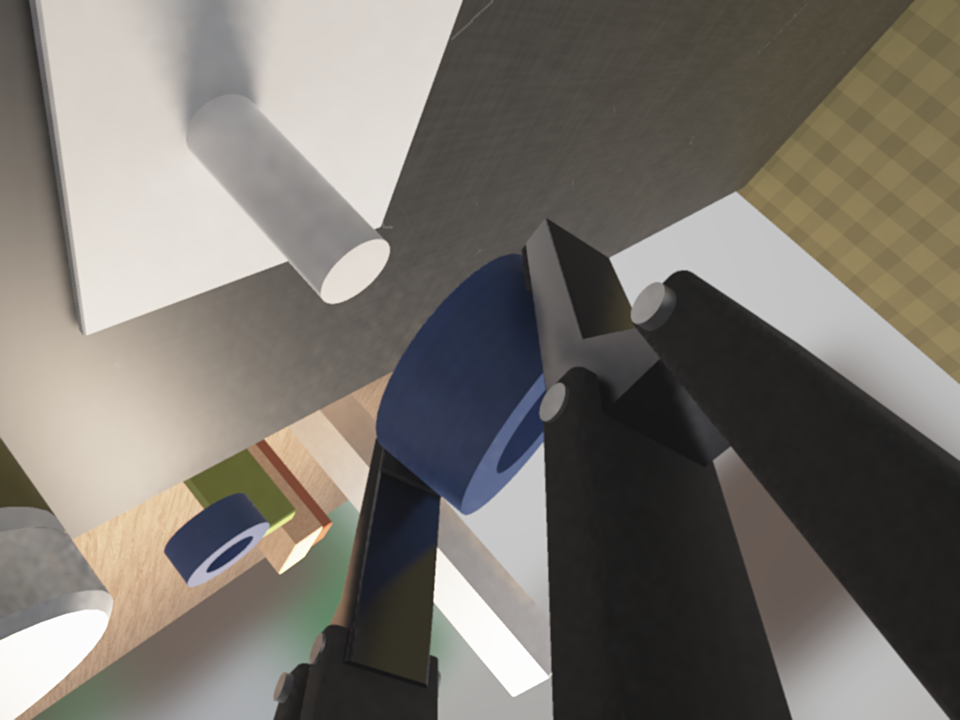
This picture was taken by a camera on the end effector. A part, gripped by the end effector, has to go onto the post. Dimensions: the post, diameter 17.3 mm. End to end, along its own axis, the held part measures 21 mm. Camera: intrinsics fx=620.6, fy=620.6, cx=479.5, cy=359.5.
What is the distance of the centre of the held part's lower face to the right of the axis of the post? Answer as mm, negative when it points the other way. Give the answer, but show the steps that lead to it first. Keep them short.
Leading end at (458, 354), post at (356, 272)
Gap along the axis ≈ 25.3 mm
Pushed straight on, it lands at (377, 269)
Its miss has a component of 17.7 px to the right
Scale that way ≈ 4.86 px/mm
Offset = 17.7 / 4.86 = 3.6 mm
=> 3.6

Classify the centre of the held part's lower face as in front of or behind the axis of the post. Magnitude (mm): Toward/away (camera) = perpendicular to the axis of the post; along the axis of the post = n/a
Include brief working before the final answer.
Leading end at (458, 354), post at (356, 272)
Gap along the axis ≈ 25.3 mm
Pushed straight on, it lands at (377, 269)
Its miss has a component of 12.6 px away from the viewer
Scale that way ≈ 2.08 px/mm
Offset = 12.6 / 2.08 = 6.1 mm
=> 6.1 mm behind

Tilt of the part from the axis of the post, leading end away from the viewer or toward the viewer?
away

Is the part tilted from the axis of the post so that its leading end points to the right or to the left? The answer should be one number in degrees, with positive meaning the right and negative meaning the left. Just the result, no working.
-9

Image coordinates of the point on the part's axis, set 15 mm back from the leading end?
(516, 397)

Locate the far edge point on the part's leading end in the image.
(480, 378)

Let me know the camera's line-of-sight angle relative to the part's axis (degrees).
71

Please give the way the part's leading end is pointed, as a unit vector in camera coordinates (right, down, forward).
[-0.77, -0.57, 0.30]

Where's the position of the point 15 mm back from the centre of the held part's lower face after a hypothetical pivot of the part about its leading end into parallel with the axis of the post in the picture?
(508, 408)
